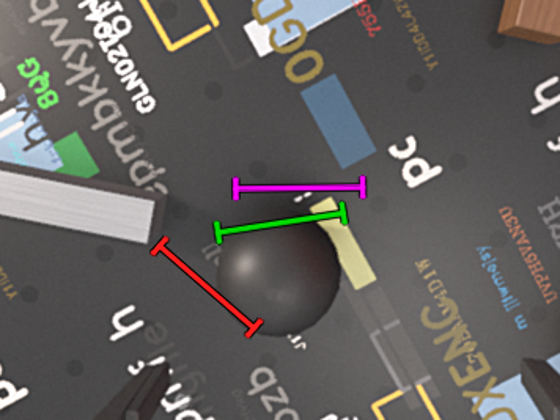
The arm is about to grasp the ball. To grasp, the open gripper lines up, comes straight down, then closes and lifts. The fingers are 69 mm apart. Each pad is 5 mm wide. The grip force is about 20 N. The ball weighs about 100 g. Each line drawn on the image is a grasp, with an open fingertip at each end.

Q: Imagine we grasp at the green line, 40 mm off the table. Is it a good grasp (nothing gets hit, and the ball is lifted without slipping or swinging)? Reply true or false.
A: false
